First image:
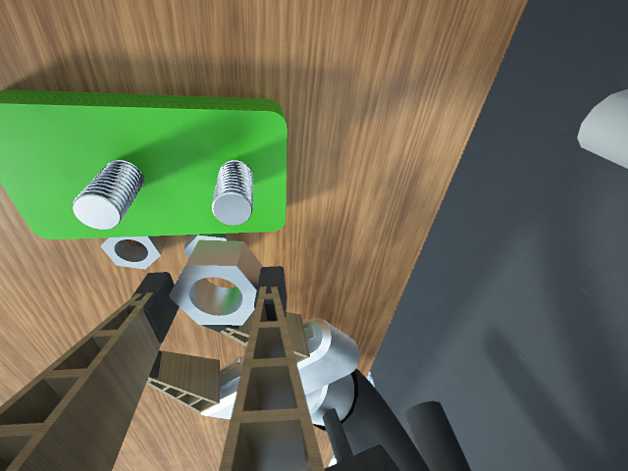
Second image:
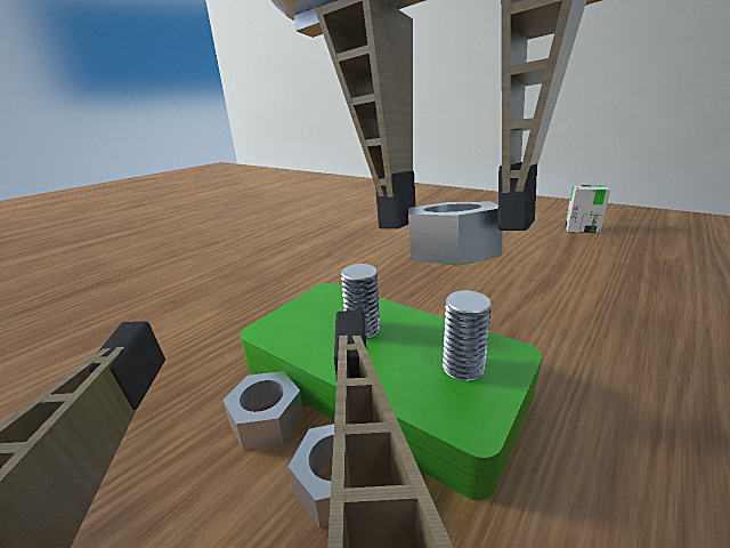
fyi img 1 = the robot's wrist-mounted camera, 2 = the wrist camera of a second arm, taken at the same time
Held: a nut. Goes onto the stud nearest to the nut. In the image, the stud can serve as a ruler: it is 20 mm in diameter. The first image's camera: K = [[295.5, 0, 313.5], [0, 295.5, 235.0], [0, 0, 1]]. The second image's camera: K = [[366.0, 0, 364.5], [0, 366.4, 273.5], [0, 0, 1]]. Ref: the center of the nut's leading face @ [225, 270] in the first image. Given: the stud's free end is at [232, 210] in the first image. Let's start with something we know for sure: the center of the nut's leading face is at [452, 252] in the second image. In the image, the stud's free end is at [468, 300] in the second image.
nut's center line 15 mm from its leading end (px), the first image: [217, 293]
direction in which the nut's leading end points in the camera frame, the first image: [-0.04, -0.53, 0.84]
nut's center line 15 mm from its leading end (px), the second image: [452, 213]
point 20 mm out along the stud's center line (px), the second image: [472, 258]
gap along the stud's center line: 27.2 mm
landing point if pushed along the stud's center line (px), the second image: [449, 313]
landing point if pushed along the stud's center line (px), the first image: [229, 233]
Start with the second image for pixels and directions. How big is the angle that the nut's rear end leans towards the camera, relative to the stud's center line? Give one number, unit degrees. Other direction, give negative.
-8
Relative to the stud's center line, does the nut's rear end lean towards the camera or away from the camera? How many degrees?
away, 8°
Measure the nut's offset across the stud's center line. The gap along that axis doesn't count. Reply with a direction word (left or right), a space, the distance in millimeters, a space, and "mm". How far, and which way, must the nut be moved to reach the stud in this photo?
right 7.7 mm
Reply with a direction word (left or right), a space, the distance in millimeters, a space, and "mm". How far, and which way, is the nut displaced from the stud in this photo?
left 7.7 mm
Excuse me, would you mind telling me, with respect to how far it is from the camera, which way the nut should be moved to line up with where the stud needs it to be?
Farther from the camera
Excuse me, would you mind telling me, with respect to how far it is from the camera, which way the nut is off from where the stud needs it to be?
Too near the camera
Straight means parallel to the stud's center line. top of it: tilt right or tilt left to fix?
right
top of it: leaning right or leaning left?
left
